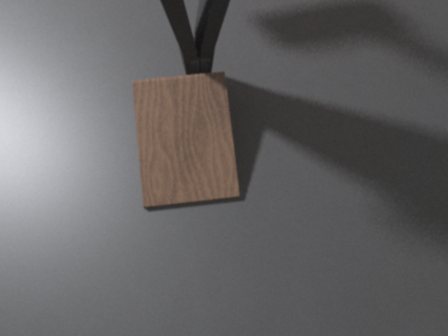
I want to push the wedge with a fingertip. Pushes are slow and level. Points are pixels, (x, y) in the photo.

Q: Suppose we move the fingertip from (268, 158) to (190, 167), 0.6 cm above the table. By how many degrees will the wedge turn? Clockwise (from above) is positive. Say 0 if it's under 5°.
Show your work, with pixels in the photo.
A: In the photo, it goes mostly left.
The center of mass is at (184, 128).
The push's line passes below the center of mass.
Pushing left, below the center of mass, turns it clockwise.
Answer: 36
